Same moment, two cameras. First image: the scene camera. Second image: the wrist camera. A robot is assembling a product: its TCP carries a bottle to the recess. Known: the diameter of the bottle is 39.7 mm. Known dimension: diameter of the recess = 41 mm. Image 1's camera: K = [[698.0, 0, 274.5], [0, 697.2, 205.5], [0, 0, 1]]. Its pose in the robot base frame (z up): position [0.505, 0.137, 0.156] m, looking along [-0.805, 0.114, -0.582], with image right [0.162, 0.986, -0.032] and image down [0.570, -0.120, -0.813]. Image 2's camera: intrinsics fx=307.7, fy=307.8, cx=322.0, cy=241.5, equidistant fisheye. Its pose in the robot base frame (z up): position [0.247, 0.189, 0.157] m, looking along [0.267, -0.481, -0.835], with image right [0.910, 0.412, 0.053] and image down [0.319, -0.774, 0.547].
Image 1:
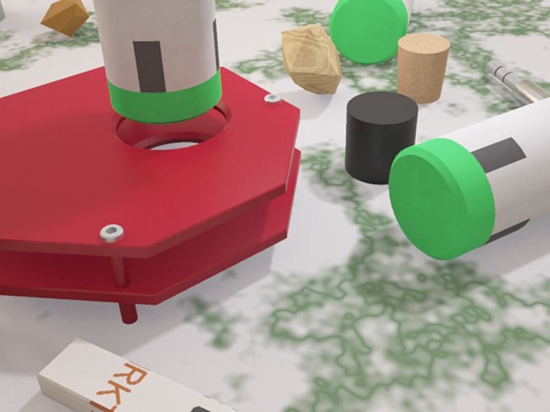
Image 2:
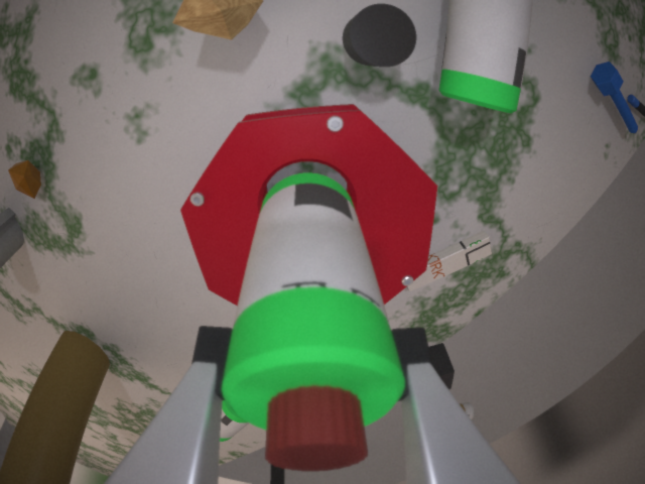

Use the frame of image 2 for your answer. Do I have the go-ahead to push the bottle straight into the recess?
Yes. It's lined up and straight, so guide it straight in.

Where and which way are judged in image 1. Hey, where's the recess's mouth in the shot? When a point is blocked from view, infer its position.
(170, 118)

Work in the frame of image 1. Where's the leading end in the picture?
(167, 100)

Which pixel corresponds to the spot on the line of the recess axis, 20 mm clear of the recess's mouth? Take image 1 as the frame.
(164, 68)

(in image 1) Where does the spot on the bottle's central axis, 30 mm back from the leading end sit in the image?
(157, 21)

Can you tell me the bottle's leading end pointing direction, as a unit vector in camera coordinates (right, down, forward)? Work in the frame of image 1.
[0.03, 0.81, 0.58]

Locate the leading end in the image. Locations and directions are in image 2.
(307, 214)

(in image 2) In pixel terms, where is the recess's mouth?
(307, 206)

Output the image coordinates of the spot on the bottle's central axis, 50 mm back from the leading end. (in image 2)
(309, 294)

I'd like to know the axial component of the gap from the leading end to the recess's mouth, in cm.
0.7 cm

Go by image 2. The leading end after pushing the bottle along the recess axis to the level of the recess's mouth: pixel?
(307, 207)

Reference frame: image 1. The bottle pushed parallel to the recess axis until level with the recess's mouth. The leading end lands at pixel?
(169, 118)

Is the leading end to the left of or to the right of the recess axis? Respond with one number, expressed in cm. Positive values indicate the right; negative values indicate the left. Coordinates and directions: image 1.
0.0

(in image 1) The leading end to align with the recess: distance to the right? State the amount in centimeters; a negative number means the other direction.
0.0
